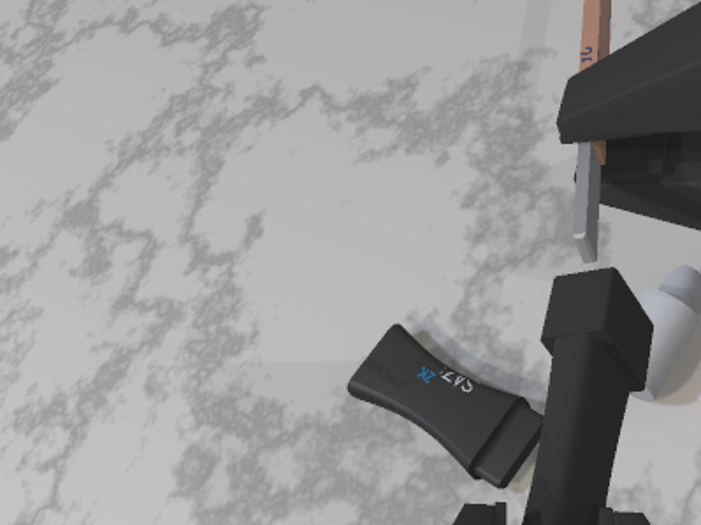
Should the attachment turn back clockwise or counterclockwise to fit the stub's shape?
clockwise
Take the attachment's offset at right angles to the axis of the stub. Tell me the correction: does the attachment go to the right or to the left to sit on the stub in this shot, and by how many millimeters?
To the left, 3 millimeters
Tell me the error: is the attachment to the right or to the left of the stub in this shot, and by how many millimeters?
To the right, 3 millimeters
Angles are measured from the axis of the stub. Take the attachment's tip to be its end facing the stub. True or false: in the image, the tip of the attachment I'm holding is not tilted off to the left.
True
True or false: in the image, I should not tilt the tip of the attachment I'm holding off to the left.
False
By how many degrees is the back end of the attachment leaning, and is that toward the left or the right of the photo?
7°, toward the left.
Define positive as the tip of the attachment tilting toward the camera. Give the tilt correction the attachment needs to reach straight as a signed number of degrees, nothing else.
-6
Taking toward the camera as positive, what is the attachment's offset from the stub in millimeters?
3 mm
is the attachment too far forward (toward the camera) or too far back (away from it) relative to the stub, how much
too far forward, 3 mm
